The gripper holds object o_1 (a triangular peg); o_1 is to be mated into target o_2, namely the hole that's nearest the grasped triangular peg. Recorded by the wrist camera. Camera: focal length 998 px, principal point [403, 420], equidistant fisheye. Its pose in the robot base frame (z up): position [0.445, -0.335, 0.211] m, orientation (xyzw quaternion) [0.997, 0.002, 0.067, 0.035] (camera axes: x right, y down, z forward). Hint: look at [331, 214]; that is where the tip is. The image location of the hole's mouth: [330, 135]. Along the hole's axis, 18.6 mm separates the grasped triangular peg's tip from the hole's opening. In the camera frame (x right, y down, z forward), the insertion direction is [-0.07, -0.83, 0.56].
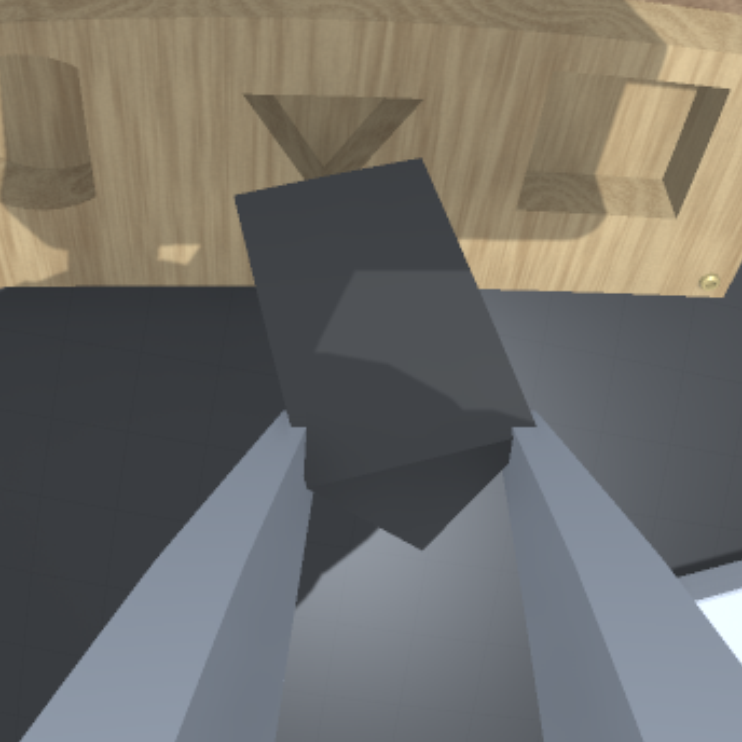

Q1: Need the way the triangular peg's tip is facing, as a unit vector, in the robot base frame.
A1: [-0.20, 0.77, -0.61]
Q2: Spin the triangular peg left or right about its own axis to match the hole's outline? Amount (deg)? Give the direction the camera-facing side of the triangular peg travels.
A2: right, 7 deg
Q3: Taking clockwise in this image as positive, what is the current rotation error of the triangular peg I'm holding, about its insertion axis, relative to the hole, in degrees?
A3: -7°
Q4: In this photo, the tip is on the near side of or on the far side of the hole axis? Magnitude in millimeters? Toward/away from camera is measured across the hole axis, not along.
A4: far side, 1.2 mm
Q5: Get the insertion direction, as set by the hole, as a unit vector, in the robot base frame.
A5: [0.00, 0.79, -0.62]
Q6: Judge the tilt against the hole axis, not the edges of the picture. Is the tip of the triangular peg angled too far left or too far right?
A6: Too far left
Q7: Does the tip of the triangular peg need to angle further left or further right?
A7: Further right
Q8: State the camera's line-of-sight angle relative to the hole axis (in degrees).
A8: 40 deg
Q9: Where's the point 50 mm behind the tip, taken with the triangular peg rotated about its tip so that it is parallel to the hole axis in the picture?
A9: [343, 481]
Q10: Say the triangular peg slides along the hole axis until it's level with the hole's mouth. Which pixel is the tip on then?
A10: [328, 141]
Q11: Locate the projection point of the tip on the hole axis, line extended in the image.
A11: [333, 209]
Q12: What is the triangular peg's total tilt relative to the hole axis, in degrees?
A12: 11 deg
